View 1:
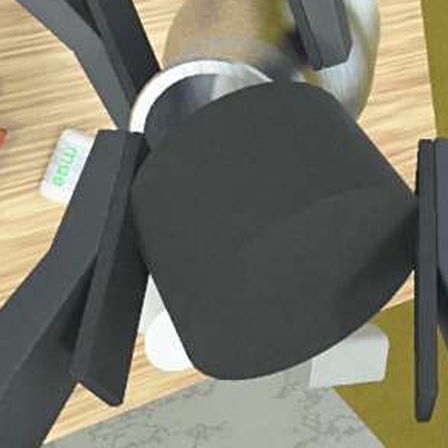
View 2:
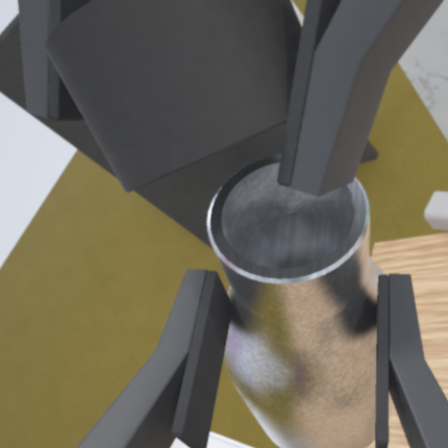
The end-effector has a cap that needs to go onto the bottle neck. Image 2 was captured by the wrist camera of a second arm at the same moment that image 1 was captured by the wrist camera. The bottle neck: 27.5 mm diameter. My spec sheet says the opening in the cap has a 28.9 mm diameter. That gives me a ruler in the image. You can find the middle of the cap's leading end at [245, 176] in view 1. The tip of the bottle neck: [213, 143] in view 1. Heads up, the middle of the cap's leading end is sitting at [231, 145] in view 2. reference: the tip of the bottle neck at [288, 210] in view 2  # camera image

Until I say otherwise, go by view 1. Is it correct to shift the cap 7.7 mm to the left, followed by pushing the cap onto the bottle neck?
Not yet. Tilt the cap's rear end 34.1 degrees to the left and 23.9 degrees toward the top of the picture, pivoting on its leading end. Then make that move, and push it straight on.
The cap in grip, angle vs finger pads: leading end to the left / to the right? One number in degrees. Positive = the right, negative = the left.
-33.4
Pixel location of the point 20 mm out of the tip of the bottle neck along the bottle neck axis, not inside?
[175, 195]
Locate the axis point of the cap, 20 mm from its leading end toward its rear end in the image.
[313, 286]
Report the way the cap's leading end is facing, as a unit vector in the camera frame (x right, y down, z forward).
[-0.50, -0.59, 0.64]
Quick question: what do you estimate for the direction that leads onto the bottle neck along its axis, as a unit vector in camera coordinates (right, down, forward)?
[0.09, -0.26, 0.96]
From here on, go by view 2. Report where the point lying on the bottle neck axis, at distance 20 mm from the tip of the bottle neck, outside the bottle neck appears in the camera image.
[269, 121]
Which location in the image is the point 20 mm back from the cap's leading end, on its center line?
[166, 12]
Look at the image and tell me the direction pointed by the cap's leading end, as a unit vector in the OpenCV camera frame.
[0.39, 0.88, 0.28]
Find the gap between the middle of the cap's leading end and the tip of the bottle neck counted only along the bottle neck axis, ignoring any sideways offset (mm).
12.7 mm
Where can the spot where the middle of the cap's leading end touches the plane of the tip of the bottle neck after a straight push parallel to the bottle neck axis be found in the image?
[247, 198]
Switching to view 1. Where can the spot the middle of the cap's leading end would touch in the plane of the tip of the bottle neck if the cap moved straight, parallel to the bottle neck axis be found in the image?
[262, 144]
